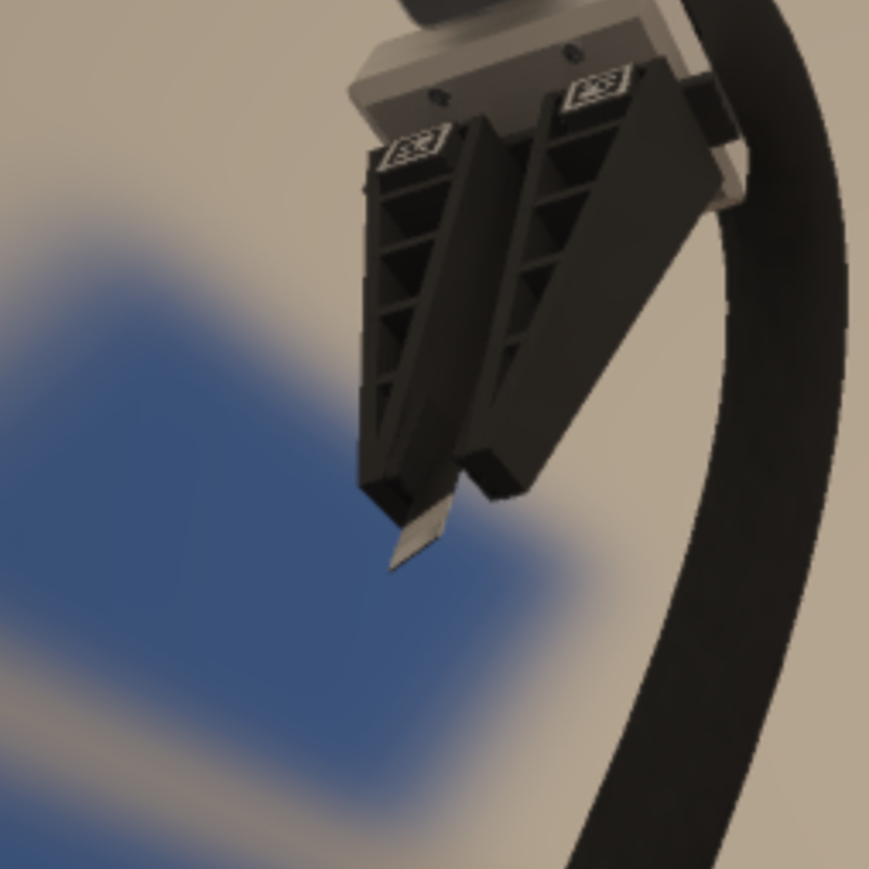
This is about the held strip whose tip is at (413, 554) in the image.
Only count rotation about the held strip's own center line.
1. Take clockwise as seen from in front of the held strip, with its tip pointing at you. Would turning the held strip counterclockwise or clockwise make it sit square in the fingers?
Clockwise
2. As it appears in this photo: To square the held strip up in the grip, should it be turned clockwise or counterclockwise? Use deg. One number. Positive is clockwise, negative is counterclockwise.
18
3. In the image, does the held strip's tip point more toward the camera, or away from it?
Toward
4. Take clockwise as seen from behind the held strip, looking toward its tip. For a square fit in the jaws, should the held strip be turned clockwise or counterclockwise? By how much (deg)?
Counterclockwise, 18°
